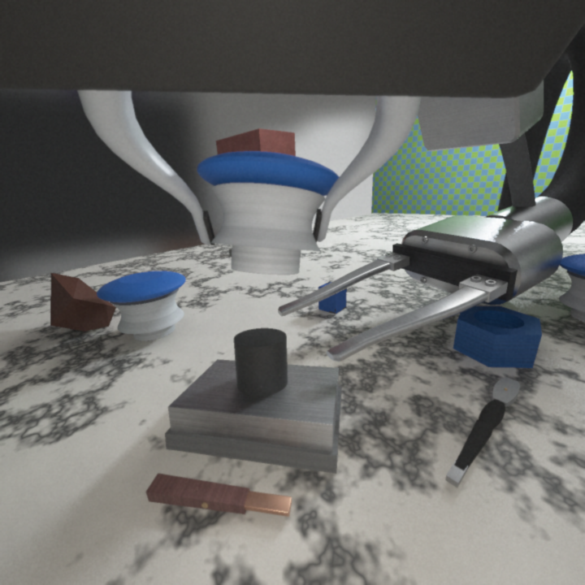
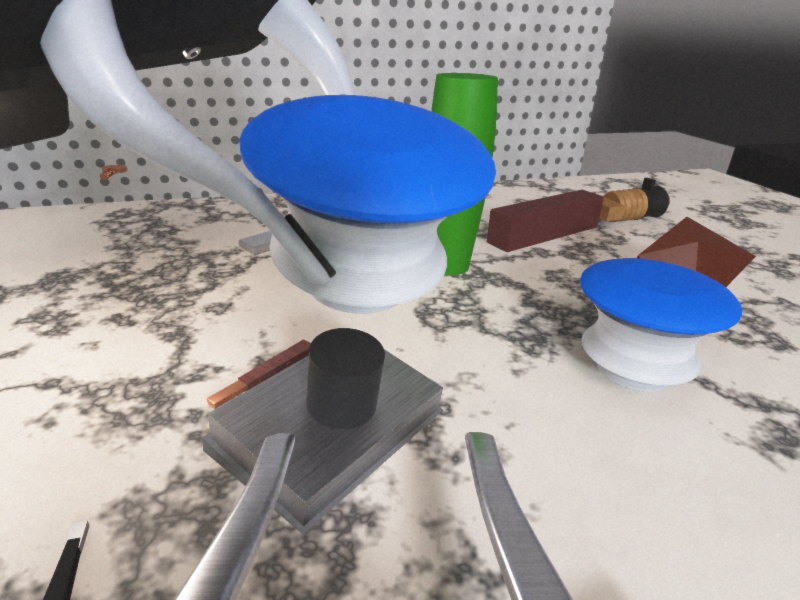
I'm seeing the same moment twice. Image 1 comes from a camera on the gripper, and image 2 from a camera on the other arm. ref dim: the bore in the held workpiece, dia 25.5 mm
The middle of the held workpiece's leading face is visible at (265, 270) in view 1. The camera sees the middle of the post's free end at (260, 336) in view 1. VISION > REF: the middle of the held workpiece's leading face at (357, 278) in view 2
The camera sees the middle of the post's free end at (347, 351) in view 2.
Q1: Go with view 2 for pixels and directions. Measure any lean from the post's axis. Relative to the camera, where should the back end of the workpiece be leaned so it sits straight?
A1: Away from the camera
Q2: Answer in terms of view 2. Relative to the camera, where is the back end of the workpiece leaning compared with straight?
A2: Toward the camera
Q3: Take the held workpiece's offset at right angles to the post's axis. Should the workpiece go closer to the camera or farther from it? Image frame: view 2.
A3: Farther
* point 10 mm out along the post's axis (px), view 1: (259, 315)
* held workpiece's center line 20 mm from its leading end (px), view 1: (268, 223)
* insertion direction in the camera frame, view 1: [0.02, 0.98, 0.21]
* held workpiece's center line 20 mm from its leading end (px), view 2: (363, 216)
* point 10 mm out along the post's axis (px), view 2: (350, 325)
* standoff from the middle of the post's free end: 0.029 m
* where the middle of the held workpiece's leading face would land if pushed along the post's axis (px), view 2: (347, 359)
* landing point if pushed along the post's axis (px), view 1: (268, 334)
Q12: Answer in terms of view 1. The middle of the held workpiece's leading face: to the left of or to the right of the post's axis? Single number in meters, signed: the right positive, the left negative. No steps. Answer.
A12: 0.004
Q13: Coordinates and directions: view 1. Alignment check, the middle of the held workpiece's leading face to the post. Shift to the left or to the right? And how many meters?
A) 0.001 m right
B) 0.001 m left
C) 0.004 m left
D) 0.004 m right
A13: C
